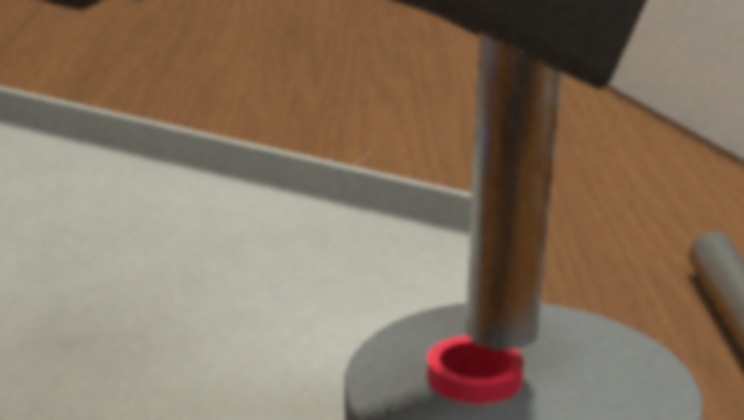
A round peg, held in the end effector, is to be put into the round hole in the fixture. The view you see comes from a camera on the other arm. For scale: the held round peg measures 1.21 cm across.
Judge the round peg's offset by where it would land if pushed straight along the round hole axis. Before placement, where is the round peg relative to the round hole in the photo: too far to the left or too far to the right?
It's too far to the right.

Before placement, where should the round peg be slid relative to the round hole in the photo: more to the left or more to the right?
It should be slid more to the left.
